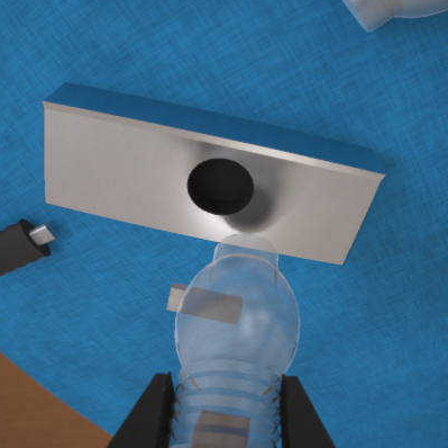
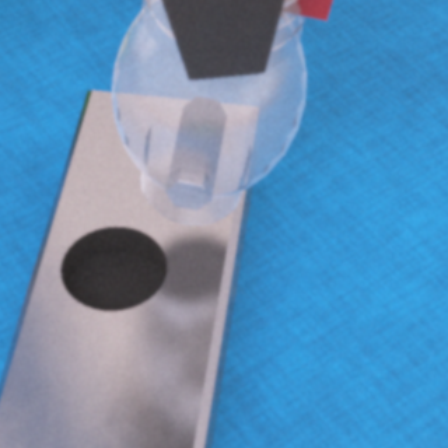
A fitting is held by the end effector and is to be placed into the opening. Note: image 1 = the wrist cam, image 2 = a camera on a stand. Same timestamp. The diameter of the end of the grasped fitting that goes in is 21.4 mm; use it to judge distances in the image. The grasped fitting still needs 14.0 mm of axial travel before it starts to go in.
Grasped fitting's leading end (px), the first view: (246, 254)
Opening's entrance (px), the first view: (220, 187)
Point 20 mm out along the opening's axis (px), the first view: (215, 222)
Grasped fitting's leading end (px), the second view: (191, 186)
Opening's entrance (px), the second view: (114, 267)
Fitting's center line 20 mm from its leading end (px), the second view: (203, 121)
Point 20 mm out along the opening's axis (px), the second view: (106, 206)
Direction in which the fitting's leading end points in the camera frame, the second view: [-0.13, 0.55, 0.82]
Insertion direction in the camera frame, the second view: [0.00, 0.60, 0.80]
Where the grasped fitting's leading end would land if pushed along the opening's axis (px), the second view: (192, 228)
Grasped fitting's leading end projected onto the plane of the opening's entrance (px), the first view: (247, 229)

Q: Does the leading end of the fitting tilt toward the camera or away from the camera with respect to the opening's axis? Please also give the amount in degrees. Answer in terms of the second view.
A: 4 degrees away

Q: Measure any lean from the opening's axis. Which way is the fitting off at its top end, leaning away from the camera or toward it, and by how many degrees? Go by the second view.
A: Toward the camera, 4°

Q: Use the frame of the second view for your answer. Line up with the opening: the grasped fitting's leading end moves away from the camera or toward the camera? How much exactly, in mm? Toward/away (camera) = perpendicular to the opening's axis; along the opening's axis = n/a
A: 9.3 mm toward

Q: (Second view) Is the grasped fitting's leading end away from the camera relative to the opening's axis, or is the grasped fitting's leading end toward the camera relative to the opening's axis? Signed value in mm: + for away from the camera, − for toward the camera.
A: 9.3

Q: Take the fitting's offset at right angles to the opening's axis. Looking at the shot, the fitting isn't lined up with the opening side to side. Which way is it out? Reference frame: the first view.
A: Right

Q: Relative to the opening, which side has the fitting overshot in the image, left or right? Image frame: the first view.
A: Right
